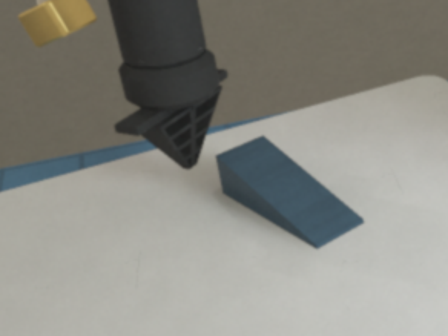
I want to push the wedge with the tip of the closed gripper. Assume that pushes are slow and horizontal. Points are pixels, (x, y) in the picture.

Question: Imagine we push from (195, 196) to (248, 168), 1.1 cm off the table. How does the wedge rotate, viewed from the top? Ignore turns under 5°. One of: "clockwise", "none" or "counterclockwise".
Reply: clockwise
